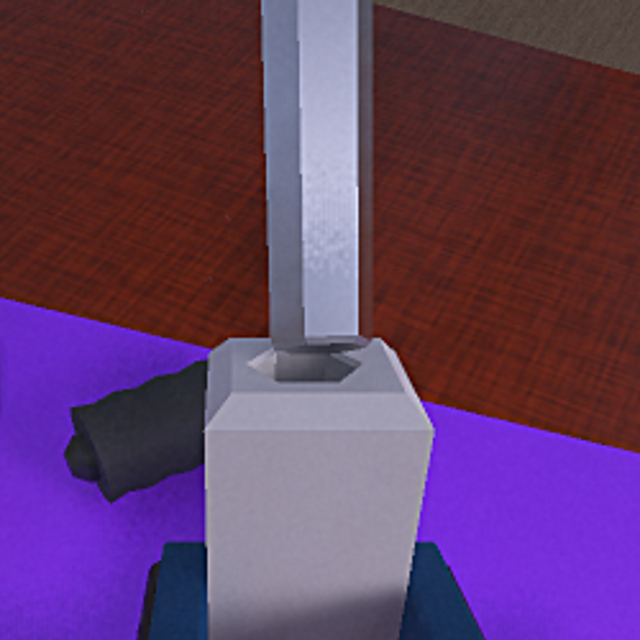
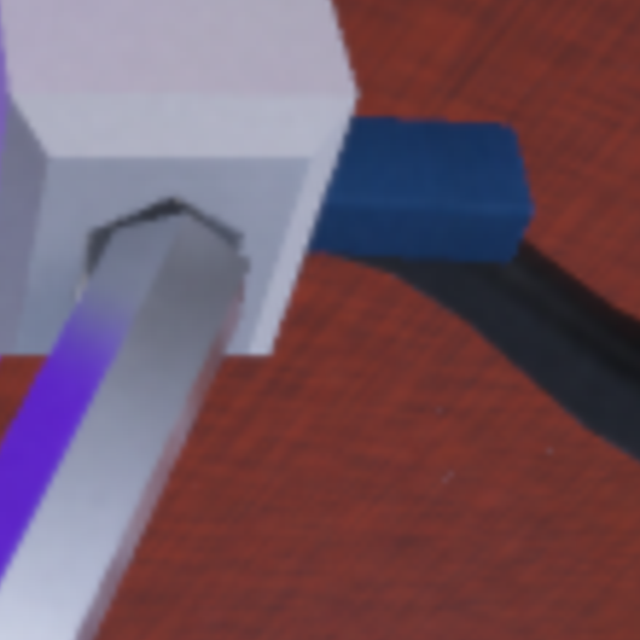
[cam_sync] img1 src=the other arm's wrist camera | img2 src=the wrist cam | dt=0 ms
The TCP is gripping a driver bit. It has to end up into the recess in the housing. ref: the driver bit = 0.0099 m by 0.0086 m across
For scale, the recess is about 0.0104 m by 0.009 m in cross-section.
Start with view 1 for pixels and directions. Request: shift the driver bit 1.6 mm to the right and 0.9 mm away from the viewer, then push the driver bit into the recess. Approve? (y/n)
No. That move goes the wrong way. Swing the driver bit's tail end 5.0° to the right and 25.3° toward the viewer, pivoting on its tip. Turn it 5.3° clockwise, as seen from its tail end. Move the driver bit 1.6 mm to the left and 0.9 mm away from the viewer. Then push it straight in.
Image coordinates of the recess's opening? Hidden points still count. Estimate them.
(304, 363)
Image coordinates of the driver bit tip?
(322, 349)
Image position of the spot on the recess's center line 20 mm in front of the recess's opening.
(319, 122)
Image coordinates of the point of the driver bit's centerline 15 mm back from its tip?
(319, 178)
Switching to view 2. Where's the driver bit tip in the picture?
(180, 270)
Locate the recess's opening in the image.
(155, 269)
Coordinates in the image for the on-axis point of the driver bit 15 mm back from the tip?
(98, 436)
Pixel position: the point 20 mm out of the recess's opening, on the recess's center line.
(198, 507)
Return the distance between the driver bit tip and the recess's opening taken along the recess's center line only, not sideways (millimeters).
1.8
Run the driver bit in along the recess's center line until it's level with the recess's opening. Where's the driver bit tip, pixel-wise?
(177, 251)
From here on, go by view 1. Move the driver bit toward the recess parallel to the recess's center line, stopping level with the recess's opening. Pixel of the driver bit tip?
(320, 367)
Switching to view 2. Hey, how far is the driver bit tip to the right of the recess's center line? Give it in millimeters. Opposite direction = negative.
+1.5
